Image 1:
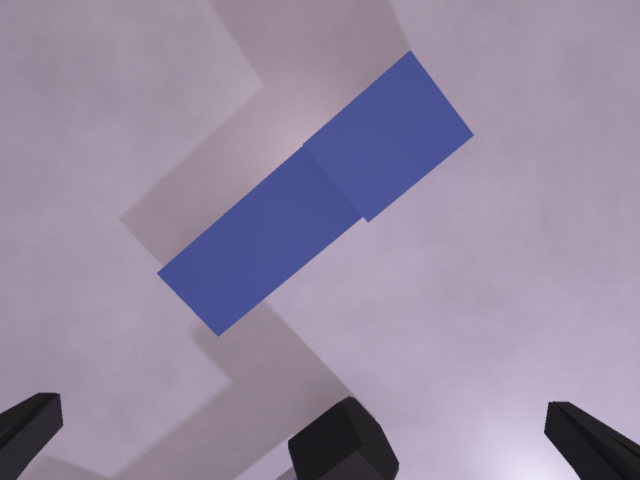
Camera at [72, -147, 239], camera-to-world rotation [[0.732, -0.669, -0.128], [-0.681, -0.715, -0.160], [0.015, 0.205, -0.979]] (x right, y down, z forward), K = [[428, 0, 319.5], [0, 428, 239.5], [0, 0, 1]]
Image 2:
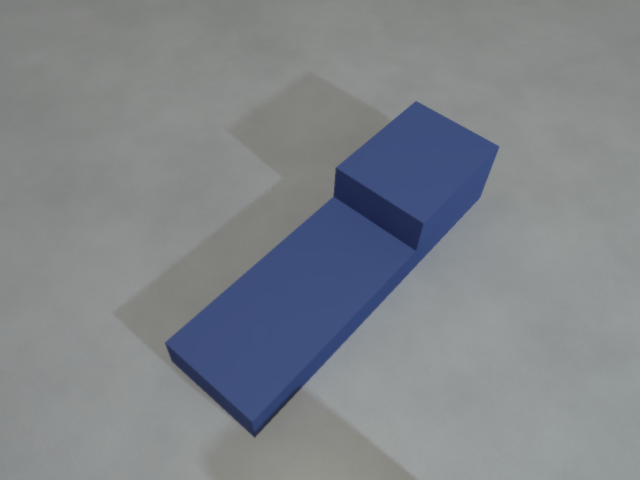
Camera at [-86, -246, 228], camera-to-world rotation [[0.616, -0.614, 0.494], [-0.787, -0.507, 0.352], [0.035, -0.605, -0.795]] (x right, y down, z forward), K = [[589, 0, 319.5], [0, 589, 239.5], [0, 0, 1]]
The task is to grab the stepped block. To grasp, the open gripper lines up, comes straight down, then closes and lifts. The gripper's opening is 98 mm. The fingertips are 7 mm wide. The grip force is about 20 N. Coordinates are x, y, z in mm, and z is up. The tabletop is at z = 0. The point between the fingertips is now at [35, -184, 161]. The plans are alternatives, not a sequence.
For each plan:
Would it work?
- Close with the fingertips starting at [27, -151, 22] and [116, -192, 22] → No.
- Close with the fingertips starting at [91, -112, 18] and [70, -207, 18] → Yes.
